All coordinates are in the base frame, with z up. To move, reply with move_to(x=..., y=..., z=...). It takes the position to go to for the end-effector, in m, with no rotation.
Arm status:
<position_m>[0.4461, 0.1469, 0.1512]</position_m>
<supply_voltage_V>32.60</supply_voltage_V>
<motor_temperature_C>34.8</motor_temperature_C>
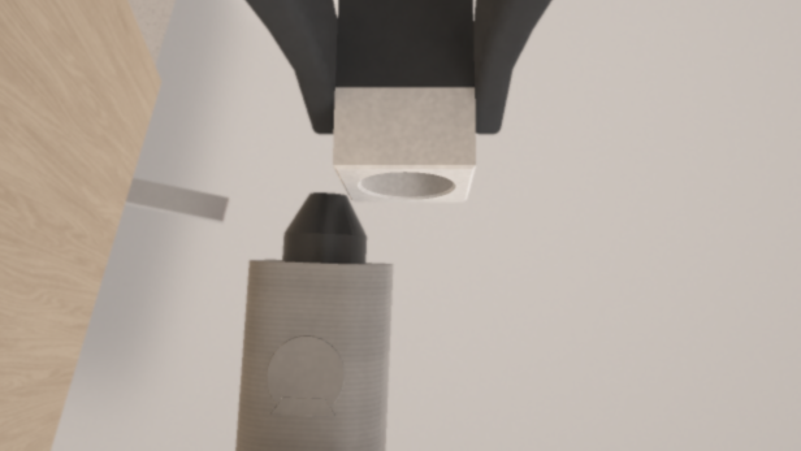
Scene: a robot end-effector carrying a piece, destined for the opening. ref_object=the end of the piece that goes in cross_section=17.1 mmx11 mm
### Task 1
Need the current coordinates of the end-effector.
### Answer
[0.4461, 0.1469, 0.1512]
